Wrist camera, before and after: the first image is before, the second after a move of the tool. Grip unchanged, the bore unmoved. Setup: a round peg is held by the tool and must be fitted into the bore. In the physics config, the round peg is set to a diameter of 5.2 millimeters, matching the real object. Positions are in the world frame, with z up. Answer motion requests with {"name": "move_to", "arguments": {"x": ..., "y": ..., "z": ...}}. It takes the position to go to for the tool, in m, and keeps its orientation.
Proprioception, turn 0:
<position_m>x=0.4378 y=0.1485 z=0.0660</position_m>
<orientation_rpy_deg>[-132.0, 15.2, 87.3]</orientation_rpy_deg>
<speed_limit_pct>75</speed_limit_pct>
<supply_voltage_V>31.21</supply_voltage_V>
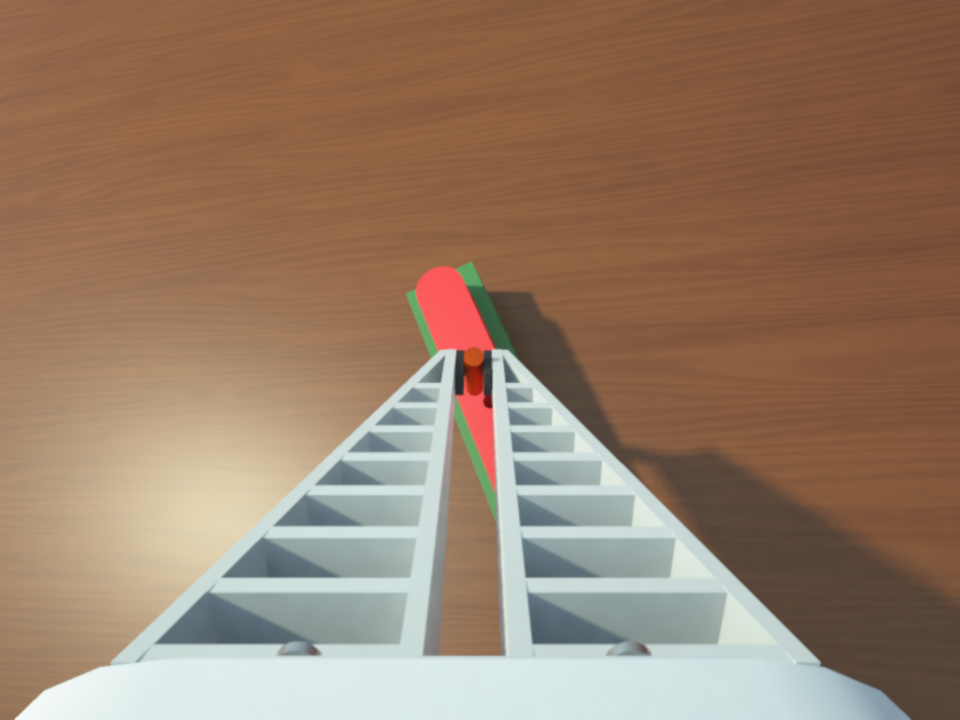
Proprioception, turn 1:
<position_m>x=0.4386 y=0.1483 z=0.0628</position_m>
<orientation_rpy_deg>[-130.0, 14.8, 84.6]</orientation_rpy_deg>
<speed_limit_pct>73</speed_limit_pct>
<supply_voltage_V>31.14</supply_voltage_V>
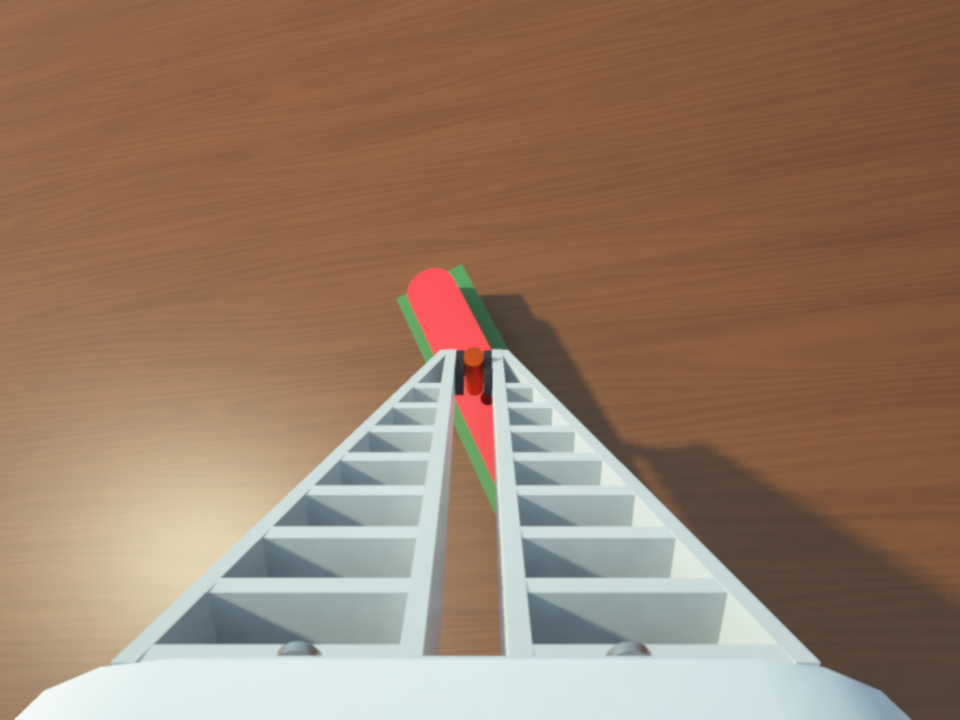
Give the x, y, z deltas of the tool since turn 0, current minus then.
x=0.0008 y=-0.0002 z=-0.0032

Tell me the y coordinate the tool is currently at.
0.1483 m

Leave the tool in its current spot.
{"name": "move_to", "arguments": {"x": 0.4386, "y": 0.1483, "z": 0.0628}}
